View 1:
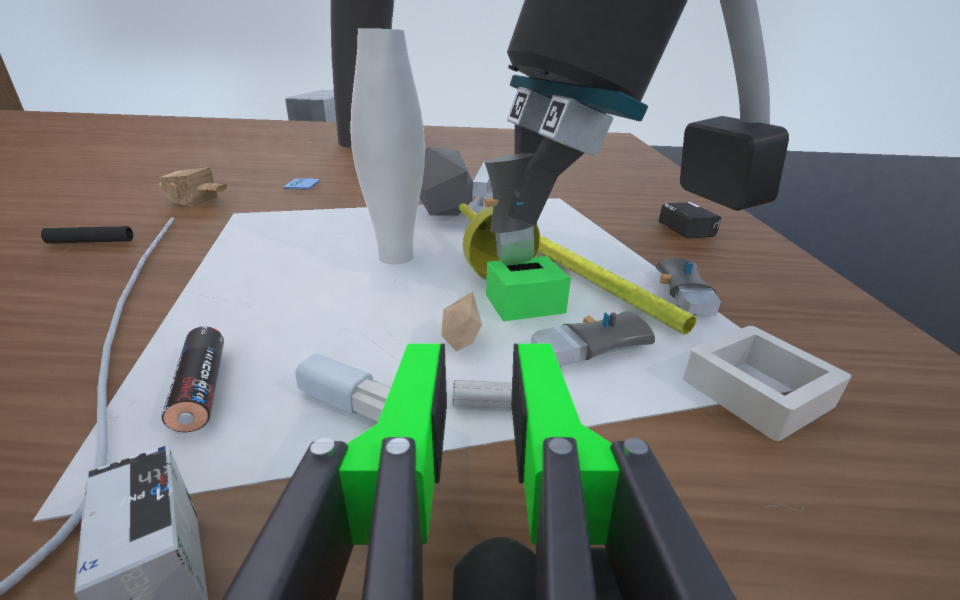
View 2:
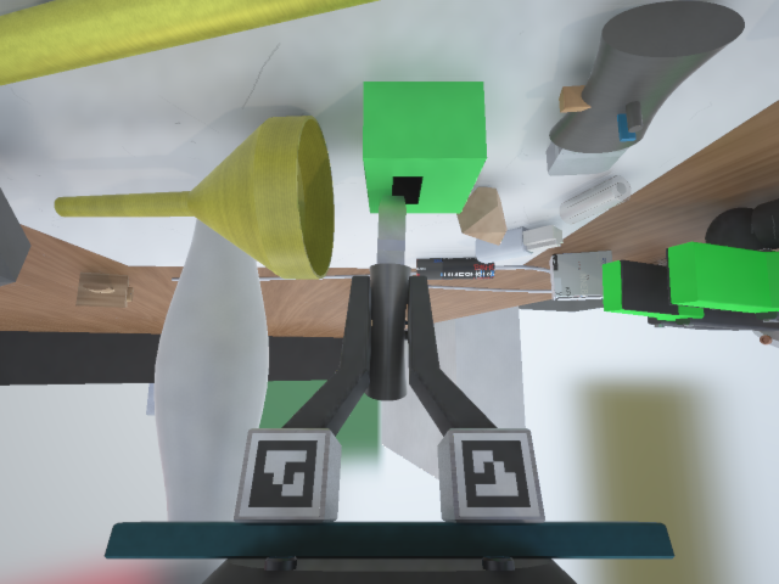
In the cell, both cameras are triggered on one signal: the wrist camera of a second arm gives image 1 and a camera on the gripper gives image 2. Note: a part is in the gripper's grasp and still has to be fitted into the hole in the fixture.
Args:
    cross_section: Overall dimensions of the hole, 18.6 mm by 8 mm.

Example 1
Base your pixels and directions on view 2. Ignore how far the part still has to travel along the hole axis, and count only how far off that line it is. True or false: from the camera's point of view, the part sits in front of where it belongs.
False
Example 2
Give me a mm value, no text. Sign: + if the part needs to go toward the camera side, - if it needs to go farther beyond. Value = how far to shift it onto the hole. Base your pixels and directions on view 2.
3.3
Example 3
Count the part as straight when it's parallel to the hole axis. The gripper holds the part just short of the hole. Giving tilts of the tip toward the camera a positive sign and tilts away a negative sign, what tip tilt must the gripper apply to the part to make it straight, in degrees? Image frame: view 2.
-6.8°
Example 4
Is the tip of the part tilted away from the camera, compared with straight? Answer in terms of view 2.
No
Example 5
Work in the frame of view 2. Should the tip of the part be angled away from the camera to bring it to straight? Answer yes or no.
yes
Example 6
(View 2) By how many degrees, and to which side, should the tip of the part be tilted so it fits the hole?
2.3° to the left
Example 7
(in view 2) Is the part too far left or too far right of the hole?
left
